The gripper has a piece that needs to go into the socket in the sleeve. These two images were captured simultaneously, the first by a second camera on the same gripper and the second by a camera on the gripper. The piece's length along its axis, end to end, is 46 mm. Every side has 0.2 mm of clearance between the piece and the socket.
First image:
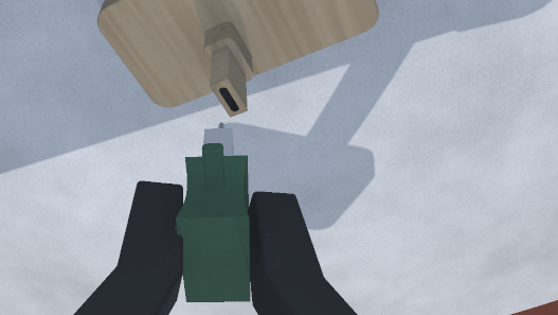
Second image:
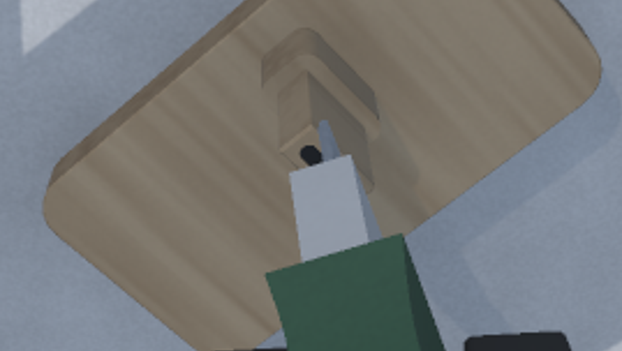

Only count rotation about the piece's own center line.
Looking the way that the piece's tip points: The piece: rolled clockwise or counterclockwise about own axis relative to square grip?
counterclockwise
